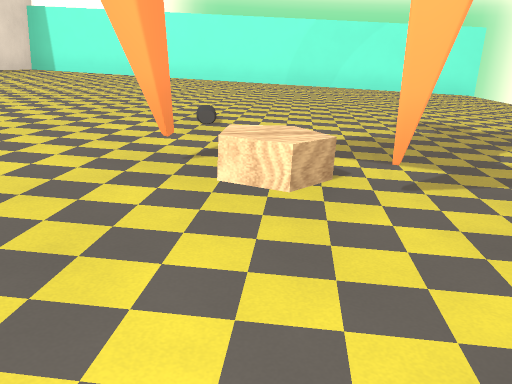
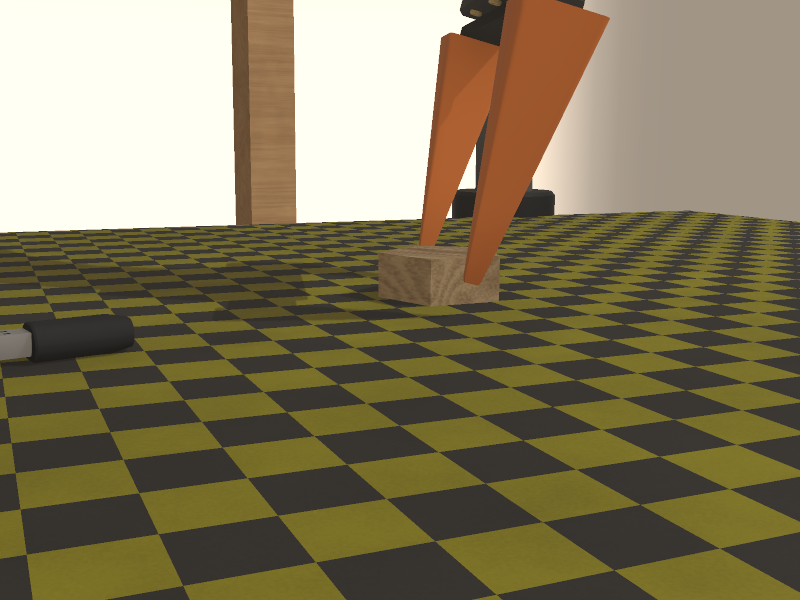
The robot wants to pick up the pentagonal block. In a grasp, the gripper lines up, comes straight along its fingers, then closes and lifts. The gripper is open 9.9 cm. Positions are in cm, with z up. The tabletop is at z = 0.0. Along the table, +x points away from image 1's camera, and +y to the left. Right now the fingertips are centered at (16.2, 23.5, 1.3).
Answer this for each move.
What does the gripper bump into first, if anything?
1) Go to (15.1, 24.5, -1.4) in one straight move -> The table
